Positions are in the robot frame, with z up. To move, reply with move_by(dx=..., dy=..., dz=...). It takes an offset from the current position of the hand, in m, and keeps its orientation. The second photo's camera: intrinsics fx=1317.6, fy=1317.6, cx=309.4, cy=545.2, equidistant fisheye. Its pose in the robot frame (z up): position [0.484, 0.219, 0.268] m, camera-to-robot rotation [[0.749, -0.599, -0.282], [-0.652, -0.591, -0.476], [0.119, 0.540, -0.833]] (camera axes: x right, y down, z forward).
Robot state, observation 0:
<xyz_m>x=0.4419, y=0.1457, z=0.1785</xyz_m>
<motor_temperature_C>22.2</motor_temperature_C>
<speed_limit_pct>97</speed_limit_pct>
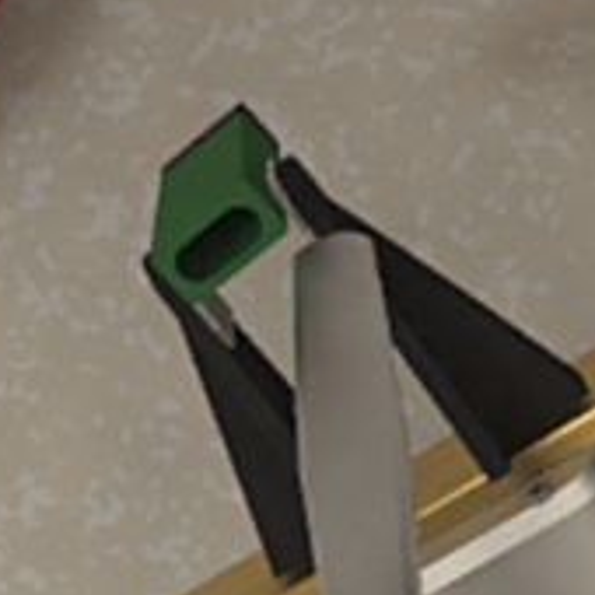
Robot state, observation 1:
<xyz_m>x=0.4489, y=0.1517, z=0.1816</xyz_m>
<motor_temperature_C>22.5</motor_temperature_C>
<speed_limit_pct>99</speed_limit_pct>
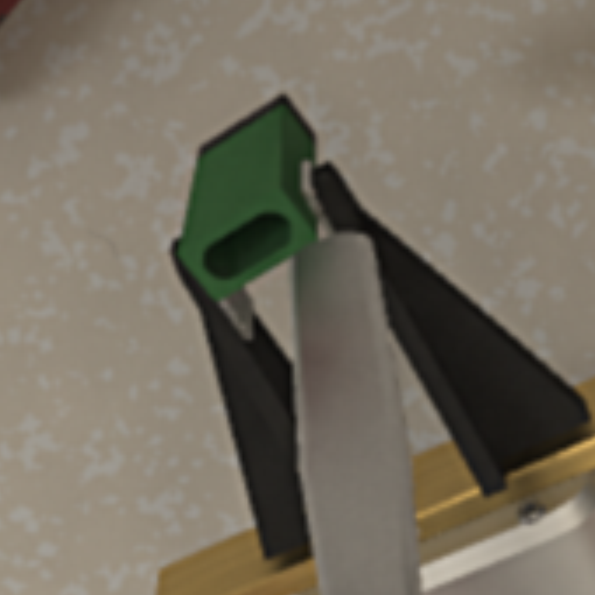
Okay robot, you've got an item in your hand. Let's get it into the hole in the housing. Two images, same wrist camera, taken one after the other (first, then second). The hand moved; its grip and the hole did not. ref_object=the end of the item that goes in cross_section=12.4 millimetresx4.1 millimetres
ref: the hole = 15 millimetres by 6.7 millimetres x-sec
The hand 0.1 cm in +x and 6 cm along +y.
move_by(dx=0.0010, dy=0.0600, dz=0.0000)

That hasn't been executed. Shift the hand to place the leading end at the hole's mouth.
move_by(dx=-0.0097, dy=0.0061, dz=-0.0059)
